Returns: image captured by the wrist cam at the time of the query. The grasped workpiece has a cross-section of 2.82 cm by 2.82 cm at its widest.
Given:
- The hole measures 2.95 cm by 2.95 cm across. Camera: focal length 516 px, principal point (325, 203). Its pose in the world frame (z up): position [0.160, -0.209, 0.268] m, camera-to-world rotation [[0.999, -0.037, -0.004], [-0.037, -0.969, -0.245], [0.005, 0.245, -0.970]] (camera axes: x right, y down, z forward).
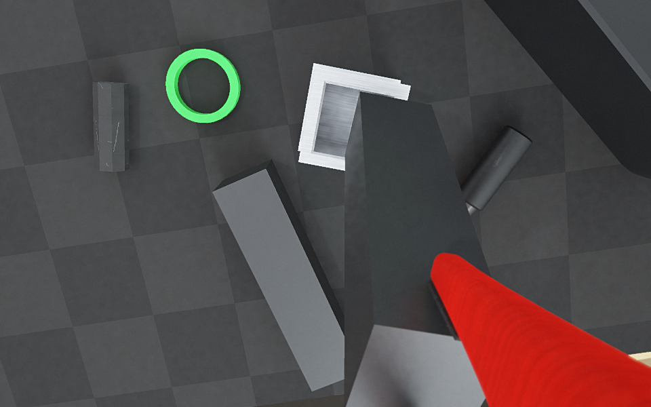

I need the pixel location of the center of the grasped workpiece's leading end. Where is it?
(386, 131)
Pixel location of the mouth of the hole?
(353, 124)
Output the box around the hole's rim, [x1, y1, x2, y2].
[313, 83, 394, 164]
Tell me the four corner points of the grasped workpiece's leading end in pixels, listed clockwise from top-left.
(359, 91), (431, 104), (411, 167), (344, 155)
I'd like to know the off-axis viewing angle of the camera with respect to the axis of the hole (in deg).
6
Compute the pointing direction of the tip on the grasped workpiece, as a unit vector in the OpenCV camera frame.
[0.03, -0.56, 0.83]
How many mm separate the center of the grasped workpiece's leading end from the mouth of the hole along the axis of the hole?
Hard to tell from nearly end-on: about 4 to 27 mm. A side view would settle it.
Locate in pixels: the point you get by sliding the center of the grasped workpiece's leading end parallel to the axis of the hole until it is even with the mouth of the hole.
(382, 126)
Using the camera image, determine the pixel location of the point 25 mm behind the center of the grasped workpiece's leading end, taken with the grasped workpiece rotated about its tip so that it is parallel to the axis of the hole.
(395, 138)
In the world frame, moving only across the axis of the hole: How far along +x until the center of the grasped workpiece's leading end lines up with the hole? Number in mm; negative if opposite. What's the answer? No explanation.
-12.2
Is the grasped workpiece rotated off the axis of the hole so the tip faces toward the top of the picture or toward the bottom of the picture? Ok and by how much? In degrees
20° up
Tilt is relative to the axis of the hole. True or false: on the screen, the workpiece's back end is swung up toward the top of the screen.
False
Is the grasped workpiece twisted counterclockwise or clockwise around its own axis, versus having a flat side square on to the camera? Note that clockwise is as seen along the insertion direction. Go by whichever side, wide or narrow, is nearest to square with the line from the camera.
Clockwise
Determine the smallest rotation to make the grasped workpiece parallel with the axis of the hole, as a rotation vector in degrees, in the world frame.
[-20, 3, 0]
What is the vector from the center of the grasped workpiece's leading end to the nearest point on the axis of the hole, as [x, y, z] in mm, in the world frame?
[-12.2, 1.4, 0.0]
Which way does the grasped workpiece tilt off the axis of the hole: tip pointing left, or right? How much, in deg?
2° right
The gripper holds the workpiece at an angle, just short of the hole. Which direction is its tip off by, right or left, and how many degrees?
Right, 2 degrees
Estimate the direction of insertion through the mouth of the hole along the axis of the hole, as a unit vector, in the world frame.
[0.00, 0.00, -1.00]
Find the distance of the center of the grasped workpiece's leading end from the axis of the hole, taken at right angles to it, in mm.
12.3
